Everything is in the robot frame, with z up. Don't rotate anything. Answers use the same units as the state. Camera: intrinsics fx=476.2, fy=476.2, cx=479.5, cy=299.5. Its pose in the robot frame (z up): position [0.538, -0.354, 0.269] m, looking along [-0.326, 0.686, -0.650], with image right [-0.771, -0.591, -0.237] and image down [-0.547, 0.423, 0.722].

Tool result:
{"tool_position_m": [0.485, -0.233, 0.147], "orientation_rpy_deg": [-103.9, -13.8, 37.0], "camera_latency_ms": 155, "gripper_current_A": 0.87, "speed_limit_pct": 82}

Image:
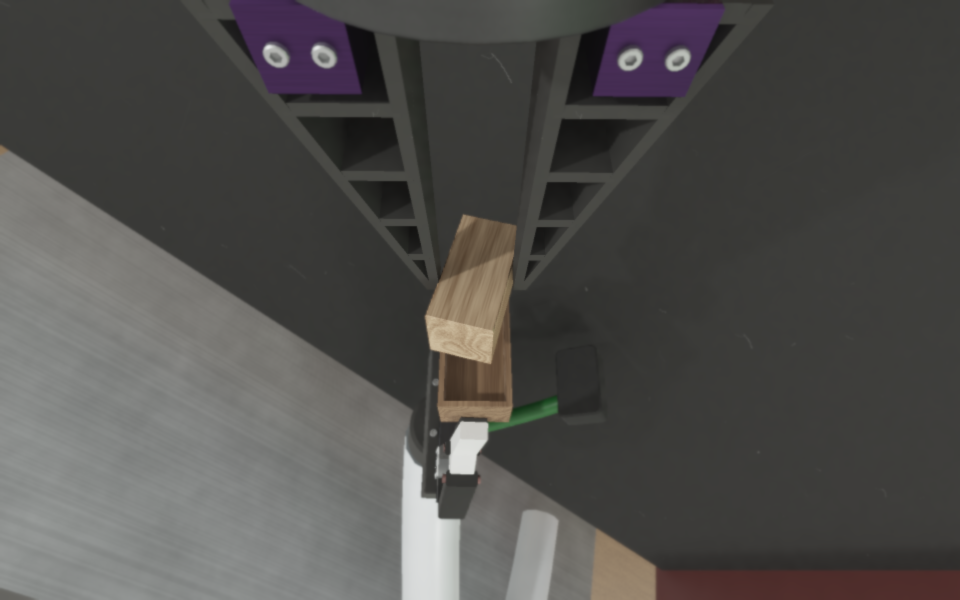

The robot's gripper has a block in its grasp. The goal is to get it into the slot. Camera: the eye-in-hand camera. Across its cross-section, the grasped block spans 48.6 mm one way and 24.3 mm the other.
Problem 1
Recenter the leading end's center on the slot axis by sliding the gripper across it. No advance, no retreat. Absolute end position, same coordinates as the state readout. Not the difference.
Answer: [0.483, -0.232, 0.154]

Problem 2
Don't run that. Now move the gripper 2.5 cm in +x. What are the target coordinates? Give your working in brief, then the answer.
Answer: Now at [0.485, -0.233, 0.147]
Move by [0.025, 0.000, 0.000]
x: 0.485 + 0.025 = 0.510
y: -0.233 + 0.000 = -0.233
z: 0.147 + 0.000 = 0.147
Answer: [0.510, -0.233, 0.147]
